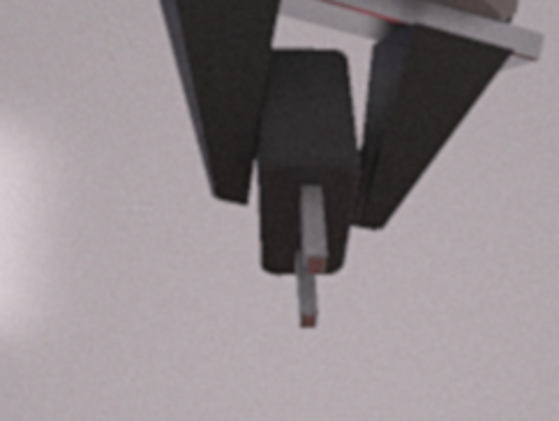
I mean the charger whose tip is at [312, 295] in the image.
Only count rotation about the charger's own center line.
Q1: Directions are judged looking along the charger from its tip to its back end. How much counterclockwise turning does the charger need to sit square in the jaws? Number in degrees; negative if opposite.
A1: -14
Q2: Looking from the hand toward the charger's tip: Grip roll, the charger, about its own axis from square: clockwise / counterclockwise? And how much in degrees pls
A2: clockwise, 14°
